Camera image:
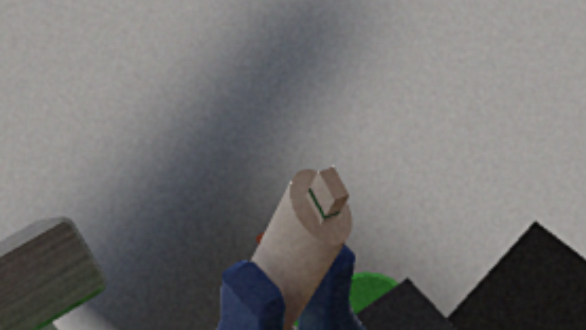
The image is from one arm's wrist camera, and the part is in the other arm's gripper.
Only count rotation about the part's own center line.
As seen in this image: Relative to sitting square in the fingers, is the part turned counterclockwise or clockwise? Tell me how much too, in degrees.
clockwise, 10.9°
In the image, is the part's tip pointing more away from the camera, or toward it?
toward
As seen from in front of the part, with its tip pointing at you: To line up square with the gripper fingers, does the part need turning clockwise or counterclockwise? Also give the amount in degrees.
counterclockwise, 10.9°
